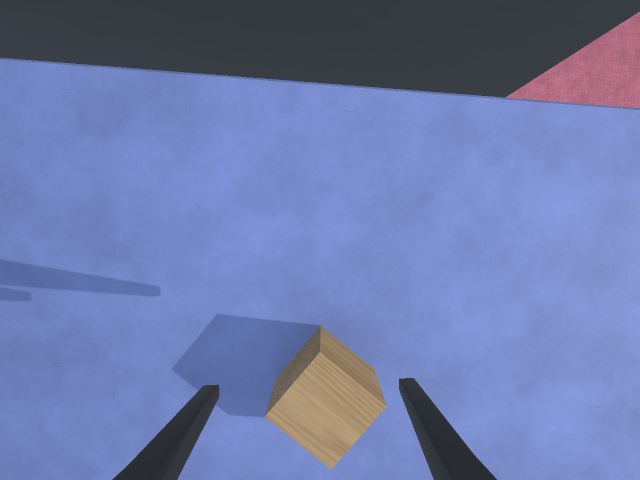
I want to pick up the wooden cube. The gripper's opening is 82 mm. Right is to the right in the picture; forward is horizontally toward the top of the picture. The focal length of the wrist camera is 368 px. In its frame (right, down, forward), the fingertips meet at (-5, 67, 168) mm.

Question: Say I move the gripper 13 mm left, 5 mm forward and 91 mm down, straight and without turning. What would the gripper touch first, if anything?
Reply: Nothing

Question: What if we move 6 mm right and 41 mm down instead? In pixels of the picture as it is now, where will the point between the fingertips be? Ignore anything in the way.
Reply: (322, 353)

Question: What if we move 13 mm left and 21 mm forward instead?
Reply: (280, 342)

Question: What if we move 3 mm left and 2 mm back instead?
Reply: (302, 391)

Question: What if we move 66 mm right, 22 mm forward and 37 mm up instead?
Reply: (493, 377)
